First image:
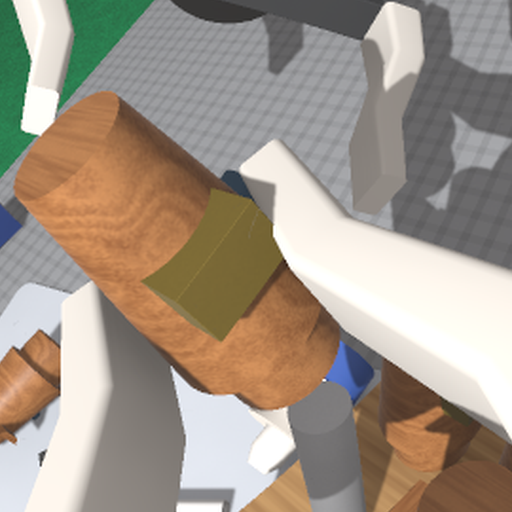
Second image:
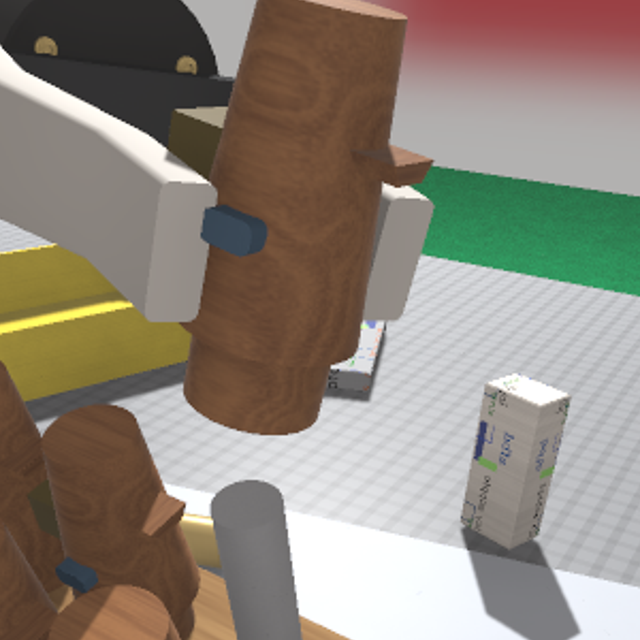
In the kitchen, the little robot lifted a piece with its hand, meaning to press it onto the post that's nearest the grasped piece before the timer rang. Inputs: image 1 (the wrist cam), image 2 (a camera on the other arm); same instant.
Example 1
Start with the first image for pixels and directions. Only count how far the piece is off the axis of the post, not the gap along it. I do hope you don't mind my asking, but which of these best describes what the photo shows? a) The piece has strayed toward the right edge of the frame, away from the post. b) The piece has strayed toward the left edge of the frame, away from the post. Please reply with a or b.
b
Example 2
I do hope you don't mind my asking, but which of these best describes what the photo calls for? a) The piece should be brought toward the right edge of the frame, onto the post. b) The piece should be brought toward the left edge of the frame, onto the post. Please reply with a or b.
a
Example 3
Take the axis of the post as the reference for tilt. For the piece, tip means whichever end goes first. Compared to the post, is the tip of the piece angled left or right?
Right.
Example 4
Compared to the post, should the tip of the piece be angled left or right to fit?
Left.
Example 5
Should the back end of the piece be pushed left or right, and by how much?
Right, 20°
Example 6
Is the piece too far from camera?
No
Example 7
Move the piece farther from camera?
Yes
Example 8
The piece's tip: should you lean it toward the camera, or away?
toward
